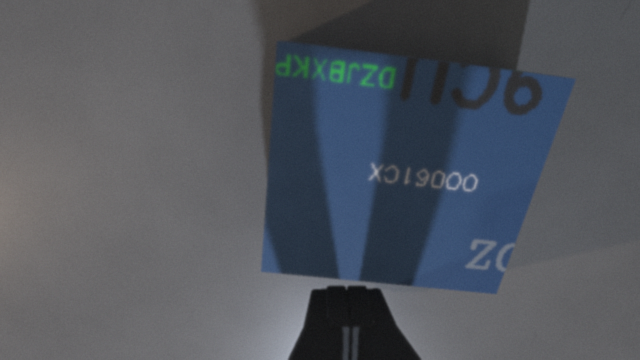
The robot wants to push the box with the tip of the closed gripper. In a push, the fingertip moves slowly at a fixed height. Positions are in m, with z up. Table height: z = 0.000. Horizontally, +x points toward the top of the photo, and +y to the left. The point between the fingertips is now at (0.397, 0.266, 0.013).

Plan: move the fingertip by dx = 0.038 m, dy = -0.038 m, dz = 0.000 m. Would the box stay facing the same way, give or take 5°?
No.
